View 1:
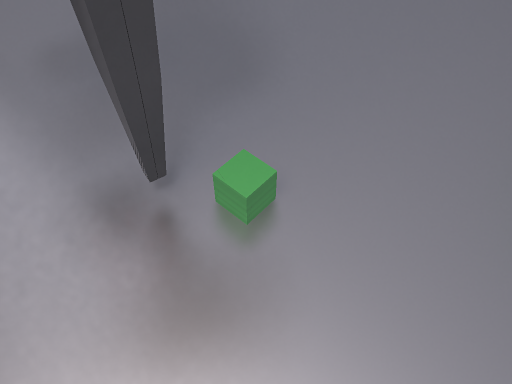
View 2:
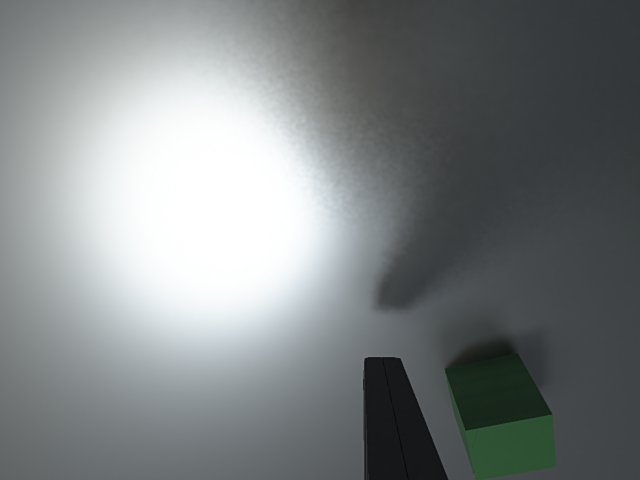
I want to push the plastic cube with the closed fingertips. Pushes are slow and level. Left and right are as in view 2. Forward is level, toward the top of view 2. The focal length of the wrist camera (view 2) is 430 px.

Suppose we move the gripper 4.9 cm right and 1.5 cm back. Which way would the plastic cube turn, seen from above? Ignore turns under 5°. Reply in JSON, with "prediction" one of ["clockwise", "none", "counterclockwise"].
{"prediction": "clockwise"}
